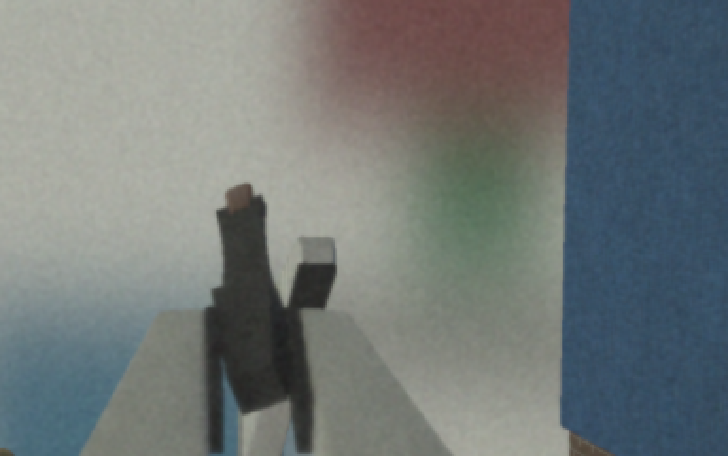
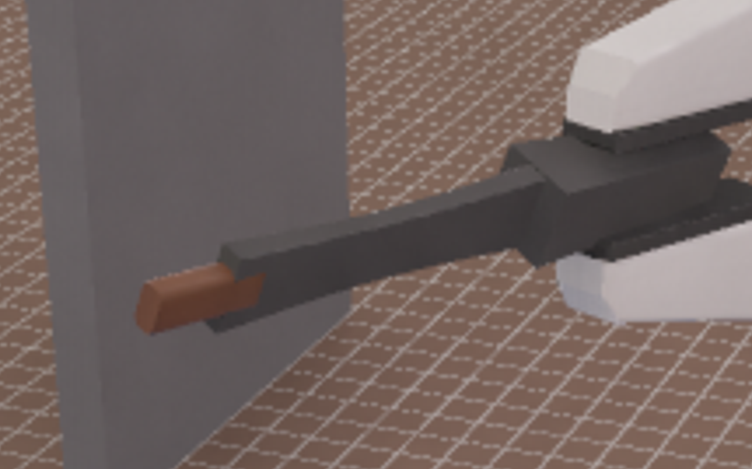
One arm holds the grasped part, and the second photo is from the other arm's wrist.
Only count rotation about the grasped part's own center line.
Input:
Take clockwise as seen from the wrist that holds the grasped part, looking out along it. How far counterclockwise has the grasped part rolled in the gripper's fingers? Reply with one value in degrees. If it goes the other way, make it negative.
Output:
22

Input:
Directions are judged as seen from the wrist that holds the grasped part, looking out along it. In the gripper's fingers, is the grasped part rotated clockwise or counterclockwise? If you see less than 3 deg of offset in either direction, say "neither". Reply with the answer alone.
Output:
Counterclockwise

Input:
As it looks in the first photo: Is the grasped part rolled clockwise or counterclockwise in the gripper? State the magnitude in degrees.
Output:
22 deg counterclockwise
